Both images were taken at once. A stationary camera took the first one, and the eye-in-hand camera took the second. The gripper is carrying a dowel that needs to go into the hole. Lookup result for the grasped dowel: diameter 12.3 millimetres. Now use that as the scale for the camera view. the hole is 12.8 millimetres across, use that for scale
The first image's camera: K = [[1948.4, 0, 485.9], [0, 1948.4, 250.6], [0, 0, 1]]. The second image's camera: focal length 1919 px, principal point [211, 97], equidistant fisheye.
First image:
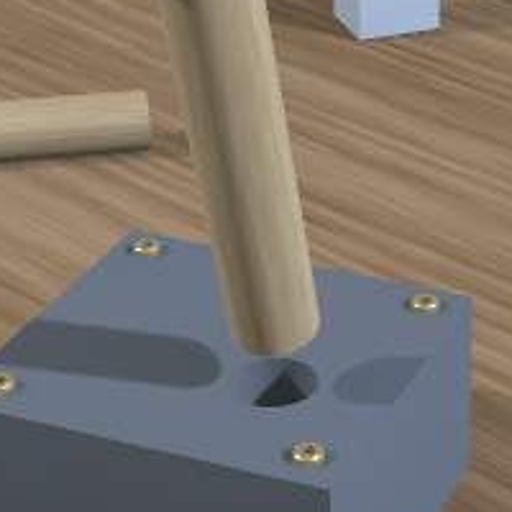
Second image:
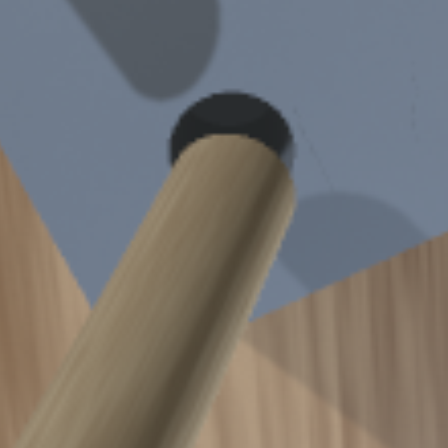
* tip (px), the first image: [274, 324]
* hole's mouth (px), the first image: [273, 382]
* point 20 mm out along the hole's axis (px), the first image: [269, 256]
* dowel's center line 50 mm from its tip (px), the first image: [217, 26]
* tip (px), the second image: [232, 192]
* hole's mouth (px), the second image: [231, 152]
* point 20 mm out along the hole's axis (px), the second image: [233, 224]
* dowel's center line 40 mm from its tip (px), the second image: [121, 416]
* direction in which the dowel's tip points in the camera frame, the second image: [0.23, -0.40, 0.89]
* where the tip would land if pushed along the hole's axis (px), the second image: [231, 158]
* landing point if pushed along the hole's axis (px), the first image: [277, 384]
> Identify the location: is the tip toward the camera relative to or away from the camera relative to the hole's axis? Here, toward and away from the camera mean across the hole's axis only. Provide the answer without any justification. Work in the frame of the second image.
away
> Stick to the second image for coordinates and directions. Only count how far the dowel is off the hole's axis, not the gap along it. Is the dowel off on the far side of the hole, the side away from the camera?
Yes
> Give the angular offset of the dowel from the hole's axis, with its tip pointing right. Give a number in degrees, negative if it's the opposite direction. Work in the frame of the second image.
13
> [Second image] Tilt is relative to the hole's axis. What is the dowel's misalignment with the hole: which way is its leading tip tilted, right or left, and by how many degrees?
Right, 13 degrees
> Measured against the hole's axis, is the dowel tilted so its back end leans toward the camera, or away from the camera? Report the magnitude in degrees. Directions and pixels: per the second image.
away, 6°
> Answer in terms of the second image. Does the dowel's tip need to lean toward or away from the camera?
It needs to lean away from the camera.
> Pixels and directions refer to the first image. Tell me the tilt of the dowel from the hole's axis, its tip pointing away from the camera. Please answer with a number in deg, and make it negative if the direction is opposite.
13
